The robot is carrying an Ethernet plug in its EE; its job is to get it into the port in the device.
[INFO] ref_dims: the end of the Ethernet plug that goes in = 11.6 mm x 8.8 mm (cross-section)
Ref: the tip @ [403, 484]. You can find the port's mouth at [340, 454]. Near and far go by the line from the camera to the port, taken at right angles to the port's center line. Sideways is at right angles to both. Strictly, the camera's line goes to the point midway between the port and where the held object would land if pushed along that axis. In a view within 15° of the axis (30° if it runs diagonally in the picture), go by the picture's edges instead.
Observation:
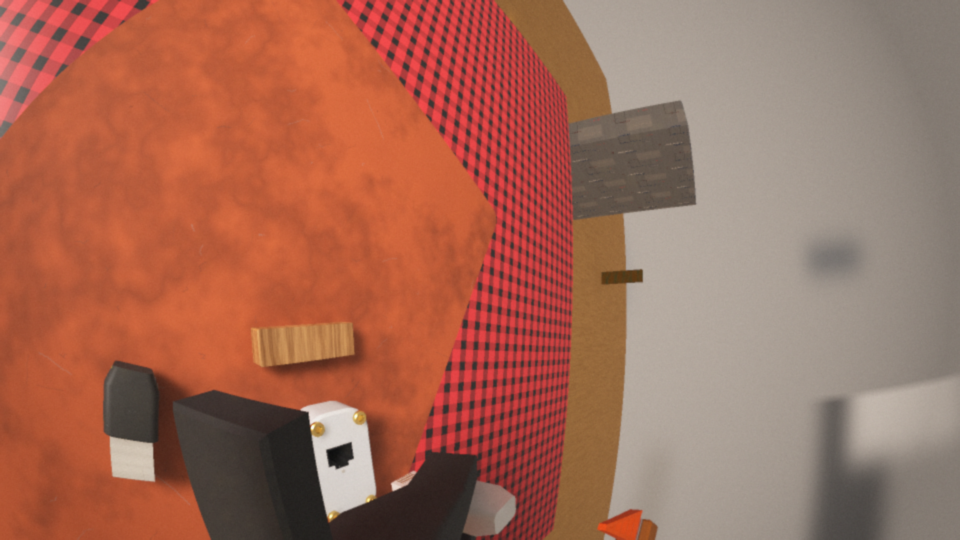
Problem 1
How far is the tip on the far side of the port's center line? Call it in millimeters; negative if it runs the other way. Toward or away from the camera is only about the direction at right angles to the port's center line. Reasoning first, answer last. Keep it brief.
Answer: Tip at [403, 484], port at [340, 454]
Gap along the axis ≈ 43.5 mm
Pushed straight in, it lands at [337, 449]
Its miss has a component of 4.4 px toward the camera
Scale that way ≈ 1.78 px/mm
Offset = 4.4 / 1.78 = 2.5 mm
Answer: -2.5
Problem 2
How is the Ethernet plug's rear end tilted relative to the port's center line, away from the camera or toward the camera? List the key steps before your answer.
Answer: If it were straight, the Ethernet plug would be seen about 49° from end-on
It's seen about 51° from end-on
Its rear end leans 51 - 49 = 2° away from the camera, so its tip points toward the camera
Answer: away
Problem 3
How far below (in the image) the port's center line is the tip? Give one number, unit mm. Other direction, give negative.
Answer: -1.4
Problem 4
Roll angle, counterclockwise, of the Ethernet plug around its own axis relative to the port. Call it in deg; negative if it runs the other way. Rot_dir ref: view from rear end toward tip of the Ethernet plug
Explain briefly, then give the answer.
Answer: Across its tip, its midline runs from [401, 474] to [404, 494]
Matched to the port, that would run from [401, 474] to [404, 494]
So it's rolled about 0°
Answer: 0
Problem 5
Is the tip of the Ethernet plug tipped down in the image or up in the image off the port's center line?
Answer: down
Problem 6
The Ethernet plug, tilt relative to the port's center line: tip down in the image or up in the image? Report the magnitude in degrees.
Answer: down, 4 degrees
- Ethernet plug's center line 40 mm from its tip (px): [503, 514]
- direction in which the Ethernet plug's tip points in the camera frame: [-0.86, 0.10, 0.51]
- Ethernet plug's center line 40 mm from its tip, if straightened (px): [498, 522]
